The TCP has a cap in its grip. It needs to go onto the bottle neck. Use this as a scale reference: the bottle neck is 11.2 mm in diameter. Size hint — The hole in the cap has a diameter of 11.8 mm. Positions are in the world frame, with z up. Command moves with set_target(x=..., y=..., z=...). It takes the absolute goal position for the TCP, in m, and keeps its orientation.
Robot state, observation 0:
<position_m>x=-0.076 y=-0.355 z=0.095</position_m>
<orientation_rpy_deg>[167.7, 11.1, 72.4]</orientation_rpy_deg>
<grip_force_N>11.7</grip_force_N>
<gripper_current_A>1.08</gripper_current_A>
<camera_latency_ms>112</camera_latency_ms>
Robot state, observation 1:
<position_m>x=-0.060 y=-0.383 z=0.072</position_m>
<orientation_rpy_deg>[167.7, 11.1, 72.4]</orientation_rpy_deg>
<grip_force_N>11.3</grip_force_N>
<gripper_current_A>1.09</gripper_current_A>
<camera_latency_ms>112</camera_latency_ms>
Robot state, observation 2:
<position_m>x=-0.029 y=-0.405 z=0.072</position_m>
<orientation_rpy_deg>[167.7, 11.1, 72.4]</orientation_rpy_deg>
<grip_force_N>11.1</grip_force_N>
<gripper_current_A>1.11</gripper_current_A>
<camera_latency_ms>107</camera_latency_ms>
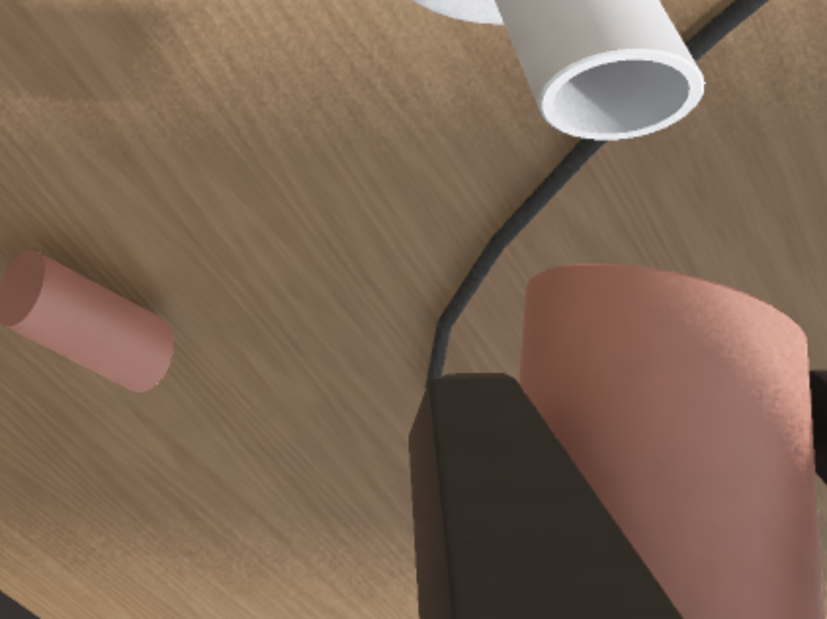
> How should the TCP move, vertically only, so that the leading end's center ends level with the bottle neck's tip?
set_target(x=-0.029, y=-0.405, z=0.054)
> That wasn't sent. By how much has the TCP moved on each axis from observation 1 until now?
x=0.031 y=-0.022 z=0.000
